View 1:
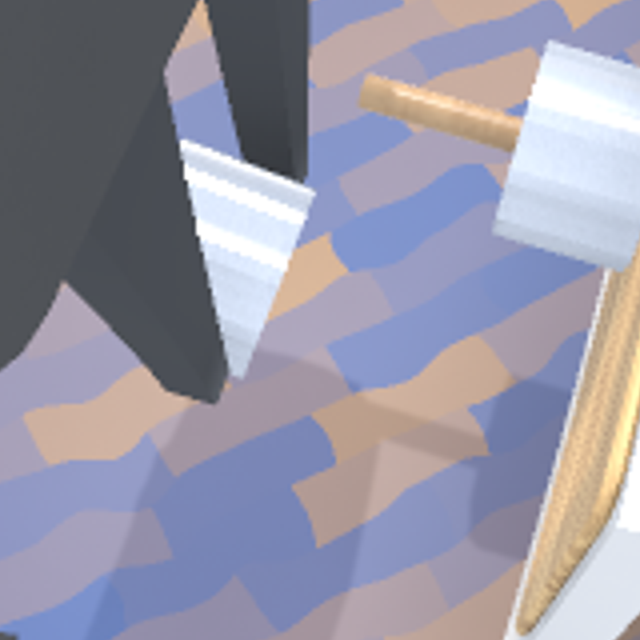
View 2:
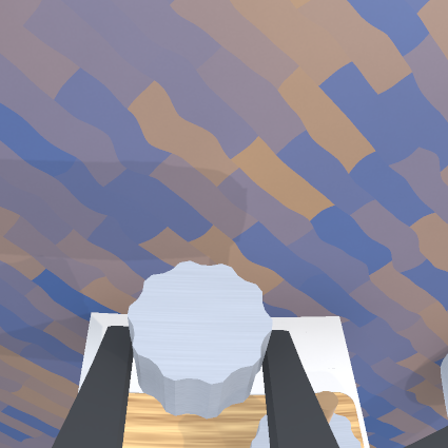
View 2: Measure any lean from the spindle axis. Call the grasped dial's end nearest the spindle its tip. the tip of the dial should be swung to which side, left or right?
right
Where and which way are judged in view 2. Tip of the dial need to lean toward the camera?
Yes
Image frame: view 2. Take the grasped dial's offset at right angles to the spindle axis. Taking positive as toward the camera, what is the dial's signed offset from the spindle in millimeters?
-1.8 mm
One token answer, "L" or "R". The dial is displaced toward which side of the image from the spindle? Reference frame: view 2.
L
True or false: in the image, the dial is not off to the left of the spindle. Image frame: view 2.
False
